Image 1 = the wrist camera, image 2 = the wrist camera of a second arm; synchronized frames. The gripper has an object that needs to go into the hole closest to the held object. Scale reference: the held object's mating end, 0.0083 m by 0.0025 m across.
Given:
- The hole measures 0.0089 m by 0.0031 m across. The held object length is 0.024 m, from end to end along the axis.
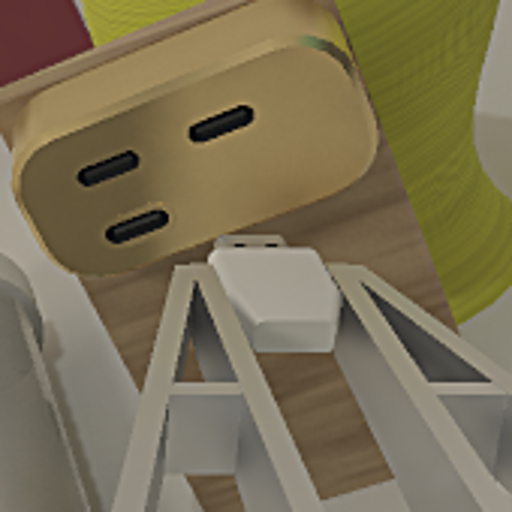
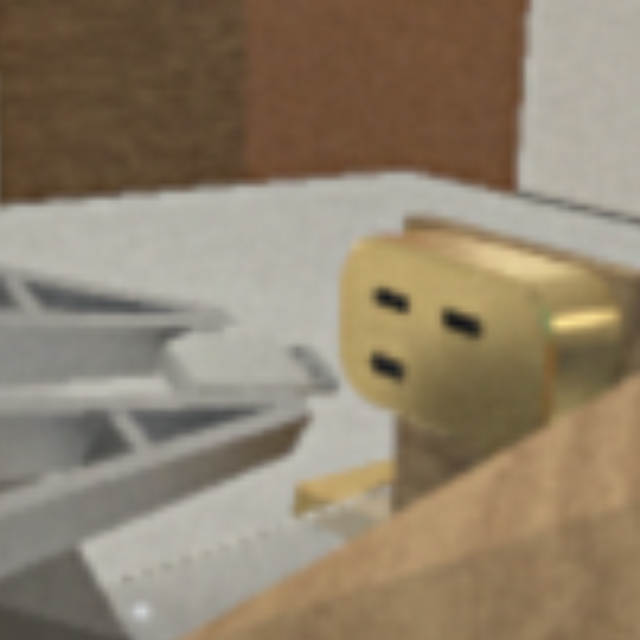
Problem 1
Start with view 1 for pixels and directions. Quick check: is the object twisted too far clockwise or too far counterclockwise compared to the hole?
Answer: clockwise
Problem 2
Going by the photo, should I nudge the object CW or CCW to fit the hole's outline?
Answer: Nudge it 27° CCW.
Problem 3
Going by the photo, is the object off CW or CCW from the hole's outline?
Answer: It's off 27° CW.
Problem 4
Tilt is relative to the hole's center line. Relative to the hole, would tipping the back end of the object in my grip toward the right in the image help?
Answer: No
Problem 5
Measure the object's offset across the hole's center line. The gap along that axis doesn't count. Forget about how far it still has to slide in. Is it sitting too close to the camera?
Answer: No
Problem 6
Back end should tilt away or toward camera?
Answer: away
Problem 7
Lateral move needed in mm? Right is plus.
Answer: -1 mm
